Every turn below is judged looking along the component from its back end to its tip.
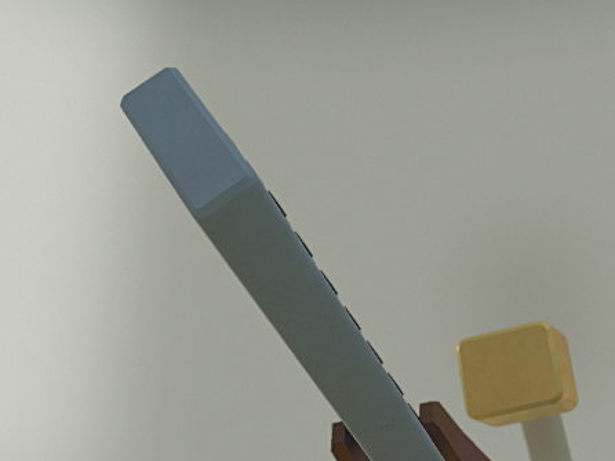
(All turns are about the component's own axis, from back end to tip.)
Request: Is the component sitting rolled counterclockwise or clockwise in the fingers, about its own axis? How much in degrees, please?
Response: 29 degrees clockwise
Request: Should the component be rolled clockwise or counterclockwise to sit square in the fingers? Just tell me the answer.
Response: Counterclockwise
